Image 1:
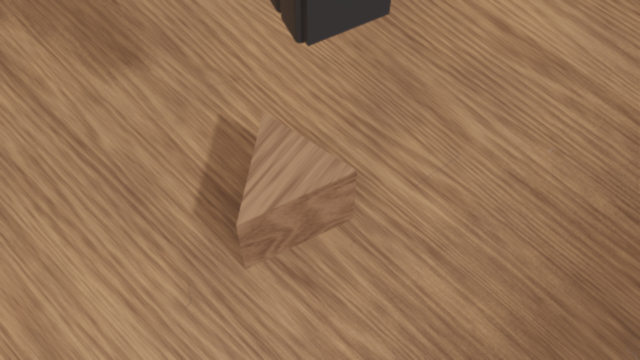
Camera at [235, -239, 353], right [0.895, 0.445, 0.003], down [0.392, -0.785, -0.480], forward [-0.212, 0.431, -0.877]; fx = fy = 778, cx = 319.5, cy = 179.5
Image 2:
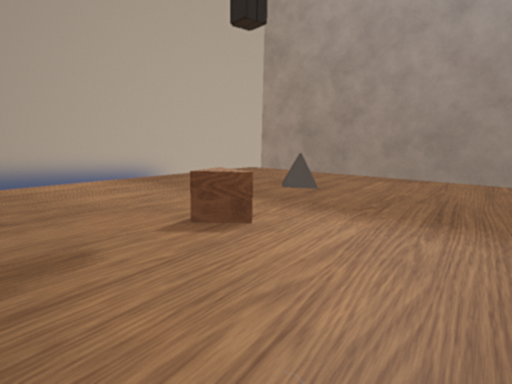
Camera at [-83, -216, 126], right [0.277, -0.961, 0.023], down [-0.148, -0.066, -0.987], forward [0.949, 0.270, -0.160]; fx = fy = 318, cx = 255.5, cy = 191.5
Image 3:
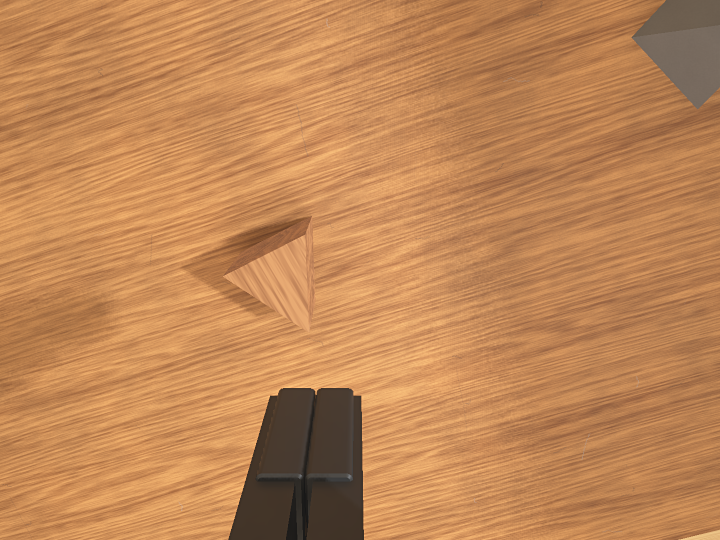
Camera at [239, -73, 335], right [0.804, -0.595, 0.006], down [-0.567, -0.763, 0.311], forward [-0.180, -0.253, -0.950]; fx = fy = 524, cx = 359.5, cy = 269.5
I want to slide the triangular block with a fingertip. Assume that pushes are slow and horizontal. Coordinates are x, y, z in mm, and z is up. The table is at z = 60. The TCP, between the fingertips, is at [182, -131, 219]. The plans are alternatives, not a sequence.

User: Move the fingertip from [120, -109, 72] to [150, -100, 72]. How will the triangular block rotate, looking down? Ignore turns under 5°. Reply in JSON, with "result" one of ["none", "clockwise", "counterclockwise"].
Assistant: {"result": "clockwise"}

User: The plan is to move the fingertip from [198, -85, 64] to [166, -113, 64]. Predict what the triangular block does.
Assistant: It slides, and turns clockwise by about 30° (seen from above).

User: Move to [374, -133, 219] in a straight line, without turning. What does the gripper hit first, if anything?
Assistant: Nothing

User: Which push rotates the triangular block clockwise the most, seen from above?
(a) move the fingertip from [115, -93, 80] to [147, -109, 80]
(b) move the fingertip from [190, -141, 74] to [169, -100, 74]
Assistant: (a)

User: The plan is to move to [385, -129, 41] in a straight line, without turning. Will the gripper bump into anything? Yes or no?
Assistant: Yes

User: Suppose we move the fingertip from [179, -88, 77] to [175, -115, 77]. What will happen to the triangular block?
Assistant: It slides, and turns clockwise by about 40° (seen from above).

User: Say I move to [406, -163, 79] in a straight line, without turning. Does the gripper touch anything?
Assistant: Yes.
